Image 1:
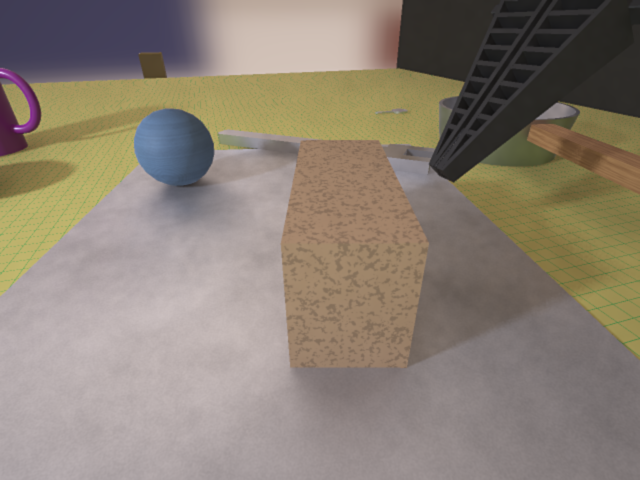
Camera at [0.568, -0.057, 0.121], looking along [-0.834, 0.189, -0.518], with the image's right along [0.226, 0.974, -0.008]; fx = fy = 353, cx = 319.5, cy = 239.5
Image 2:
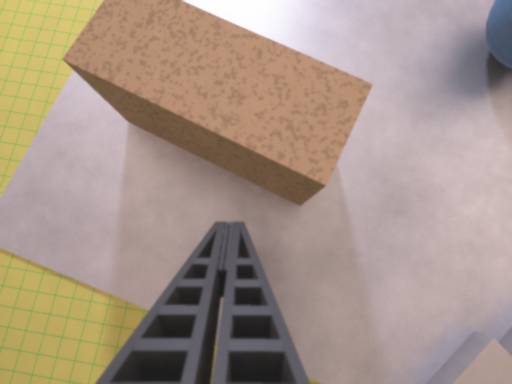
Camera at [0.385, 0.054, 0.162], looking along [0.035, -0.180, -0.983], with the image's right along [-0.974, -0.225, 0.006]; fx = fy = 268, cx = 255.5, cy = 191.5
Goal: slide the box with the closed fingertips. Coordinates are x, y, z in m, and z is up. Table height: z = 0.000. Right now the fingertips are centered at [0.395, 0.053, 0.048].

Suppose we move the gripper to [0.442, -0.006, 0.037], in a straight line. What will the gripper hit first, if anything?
The box

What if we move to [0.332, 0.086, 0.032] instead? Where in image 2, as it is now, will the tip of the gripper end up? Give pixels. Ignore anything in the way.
[353, 340]

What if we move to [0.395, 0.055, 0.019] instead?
[234, 239]
